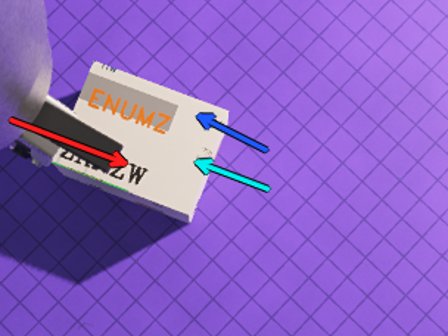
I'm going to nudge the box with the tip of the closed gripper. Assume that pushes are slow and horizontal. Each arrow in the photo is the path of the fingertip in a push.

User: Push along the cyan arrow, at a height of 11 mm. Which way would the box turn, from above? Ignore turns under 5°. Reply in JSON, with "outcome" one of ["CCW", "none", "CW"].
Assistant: {"outcome": "none"}
